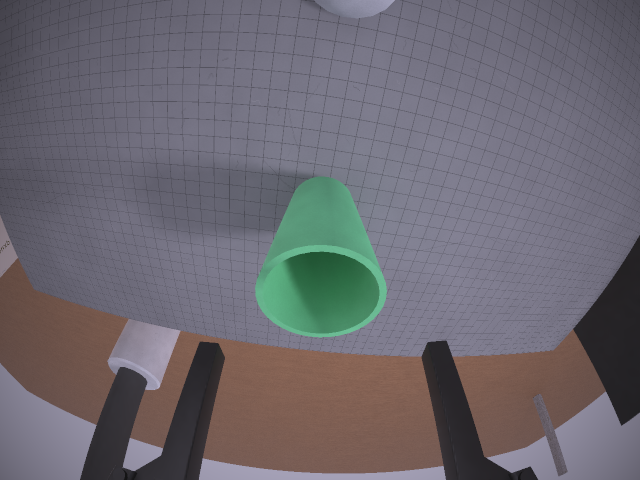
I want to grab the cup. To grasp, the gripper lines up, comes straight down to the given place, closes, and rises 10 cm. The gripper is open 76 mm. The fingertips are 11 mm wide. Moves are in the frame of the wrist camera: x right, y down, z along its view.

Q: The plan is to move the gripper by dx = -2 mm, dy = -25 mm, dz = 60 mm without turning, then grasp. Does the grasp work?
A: Yes.

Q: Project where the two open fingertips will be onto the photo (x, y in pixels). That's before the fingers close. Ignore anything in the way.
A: (249, 270) and (386, 269)

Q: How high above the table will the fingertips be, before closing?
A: 68 mm

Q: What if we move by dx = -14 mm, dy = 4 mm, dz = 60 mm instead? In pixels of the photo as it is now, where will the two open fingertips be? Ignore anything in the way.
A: (231, 319) and (364, 320)

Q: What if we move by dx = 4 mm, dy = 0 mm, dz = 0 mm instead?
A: (231, 351) and (432, 349)

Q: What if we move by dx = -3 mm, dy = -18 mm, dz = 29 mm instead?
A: (233, 291) and (400, 291)

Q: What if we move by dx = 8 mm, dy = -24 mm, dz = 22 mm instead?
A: (252, 281) and (427, 279)

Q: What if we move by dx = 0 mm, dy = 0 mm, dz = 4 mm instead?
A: (224, 347) and (419, 346)

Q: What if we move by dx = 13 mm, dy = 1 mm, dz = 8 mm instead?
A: (259, 347) and (447, 342)

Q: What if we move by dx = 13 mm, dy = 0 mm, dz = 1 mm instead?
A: (256, 352) and (455, 346)

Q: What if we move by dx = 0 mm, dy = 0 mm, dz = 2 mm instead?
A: (223, 349) and (422, 348)
